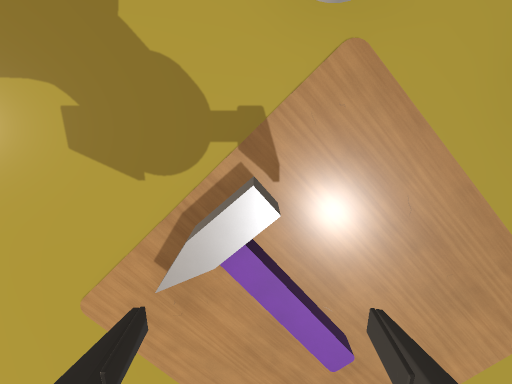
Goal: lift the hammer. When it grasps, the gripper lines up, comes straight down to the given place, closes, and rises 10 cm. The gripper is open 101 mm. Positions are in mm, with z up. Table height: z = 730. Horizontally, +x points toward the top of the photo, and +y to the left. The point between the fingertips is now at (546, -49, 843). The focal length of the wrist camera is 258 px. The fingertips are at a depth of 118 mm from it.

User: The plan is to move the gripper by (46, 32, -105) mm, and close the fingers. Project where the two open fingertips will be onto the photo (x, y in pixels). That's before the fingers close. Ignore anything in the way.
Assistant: (154, 171) and (281, 172)

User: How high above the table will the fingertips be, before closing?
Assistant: 8 mm

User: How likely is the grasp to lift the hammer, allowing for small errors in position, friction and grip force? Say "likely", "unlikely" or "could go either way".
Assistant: unlikely
